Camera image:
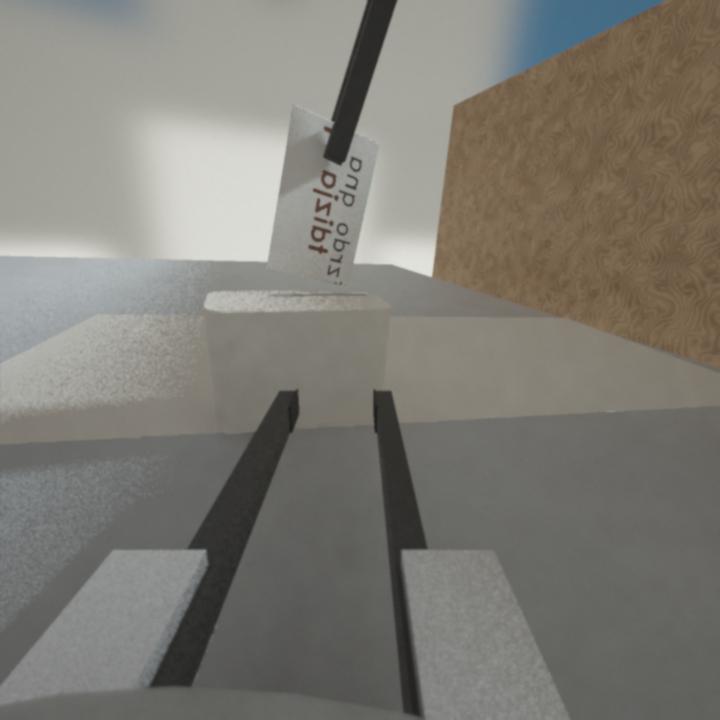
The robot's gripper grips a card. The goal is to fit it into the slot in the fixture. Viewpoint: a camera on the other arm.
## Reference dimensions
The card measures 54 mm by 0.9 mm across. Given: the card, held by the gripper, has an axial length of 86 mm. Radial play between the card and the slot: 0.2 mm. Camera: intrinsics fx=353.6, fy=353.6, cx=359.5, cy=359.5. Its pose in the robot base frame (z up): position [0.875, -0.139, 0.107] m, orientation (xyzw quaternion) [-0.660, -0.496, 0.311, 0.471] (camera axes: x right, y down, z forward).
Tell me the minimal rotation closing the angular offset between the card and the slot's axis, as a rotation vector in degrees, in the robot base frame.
[12, 4, 0]
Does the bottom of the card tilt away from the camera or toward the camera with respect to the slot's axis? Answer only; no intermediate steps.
Toward
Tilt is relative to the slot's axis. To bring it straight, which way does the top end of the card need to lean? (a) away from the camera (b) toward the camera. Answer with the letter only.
b
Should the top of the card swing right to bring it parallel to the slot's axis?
No
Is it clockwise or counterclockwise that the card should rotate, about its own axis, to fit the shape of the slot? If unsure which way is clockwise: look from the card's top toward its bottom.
Clockwise
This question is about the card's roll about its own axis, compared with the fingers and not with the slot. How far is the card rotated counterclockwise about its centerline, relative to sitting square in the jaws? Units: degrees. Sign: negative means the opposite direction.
8
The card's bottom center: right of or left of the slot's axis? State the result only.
Left
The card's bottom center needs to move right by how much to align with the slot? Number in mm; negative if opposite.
6.9
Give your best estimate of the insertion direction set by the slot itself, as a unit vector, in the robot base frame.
[0.00, 0.00, -1.00]
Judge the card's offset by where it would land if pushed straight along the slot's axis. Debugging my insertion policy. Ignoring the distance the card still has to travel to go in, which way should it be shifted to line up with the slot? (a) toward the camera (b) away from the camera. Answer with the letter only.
a
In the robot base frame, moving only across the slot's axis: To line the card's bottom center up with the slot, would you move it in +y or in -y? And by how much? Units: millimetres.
3.4 mm +y
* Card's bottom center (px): [309, 278]
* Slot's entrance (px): [321, 293]
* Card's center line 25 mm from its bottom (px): [317, 236]
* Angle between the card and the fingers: 8 degrees
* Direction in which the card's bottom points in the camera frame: [-0.22, 0.95, 0.23]
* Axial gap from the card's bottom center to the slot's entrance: 5.8 mm
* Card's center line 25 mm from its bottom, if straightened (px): [310, 235]
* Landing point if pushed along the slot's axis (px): [309, 287]
